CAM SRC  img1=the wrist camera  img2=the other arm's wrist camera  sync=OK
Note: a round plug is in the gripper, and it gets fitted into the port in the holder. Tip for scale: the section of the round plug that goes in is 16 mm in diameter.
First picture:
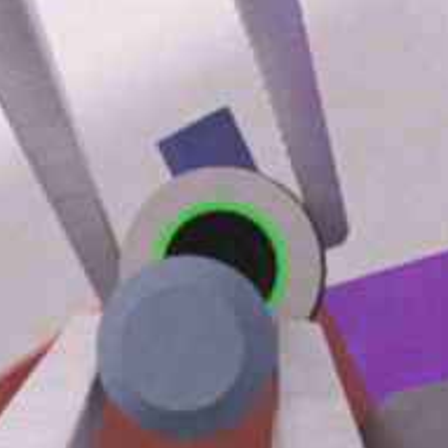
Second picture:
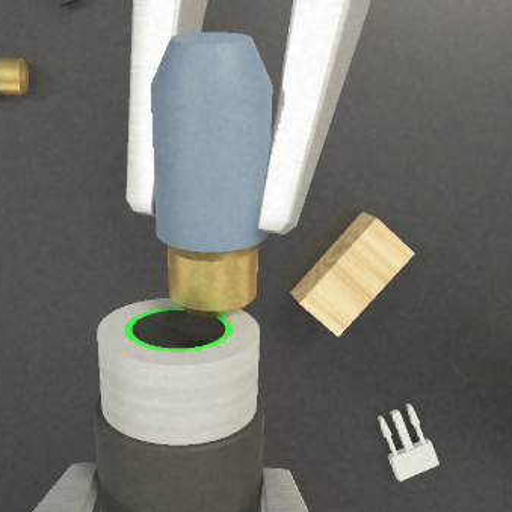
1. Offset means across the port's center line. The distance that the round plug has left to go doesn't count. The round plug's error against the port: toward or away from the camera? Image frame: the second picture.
Away
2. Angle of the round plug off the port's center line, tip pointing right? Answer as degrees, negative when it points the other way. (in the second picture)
1
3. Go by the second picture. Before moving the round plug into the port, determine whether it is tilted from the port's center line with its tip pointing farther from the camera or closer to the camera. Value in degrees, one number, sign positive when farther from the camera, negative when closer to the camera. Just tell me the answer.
2
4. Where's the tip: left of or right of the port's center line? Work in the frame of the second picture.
Right
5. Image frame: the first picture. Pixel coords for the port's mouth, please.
(220, 267)
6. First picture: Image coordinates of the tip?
(203, 345)
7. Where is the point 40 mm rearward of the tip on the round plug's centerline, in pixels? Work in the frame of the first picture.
(185, 347)
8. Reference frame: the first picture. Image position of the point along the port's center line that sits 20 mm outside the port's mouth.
(213, 265)
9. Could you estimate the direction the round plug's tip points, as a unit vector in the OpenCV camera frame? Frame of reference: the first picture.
[0.01, 0.13, 0.99]
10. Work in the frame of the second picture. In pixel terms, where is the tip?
(212, 304)
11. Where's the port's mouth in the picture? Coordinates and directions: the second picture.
(178, 328)
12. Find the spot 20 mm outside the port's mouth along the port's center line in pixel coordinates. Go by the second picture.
(178, 216)
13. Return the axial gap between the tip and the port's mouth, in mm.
0.8 mm
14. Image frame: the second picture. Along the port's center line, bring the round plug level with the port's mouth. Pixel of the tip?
(212, 308)
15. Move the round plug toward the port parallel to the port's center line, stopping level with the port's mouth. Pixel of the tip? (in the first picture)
(204, 345)
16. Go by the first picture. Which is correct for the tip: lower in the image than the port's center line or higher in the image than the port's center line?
Lower
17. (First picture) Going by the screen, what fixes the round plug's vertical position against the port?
Bring it higher
